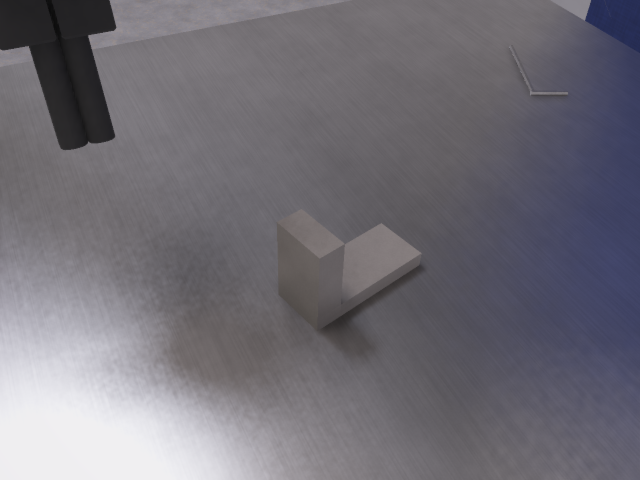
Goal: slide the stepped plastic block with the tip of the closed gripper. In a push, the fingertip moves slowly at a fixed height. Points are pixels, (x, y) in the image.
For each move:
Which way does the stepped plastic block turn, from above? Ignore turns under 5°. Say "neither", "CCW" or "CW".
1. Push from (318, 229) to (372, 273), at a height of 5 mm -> CW
